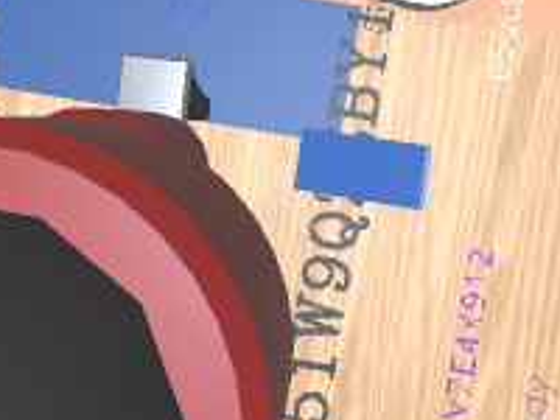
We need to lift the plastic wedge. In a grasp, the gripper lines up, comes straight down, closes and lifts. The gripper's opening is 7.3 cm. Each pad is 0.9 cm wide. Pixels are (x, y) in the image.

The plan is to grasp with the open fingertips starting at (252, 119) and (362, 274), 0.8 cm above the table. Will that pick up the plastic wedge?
No
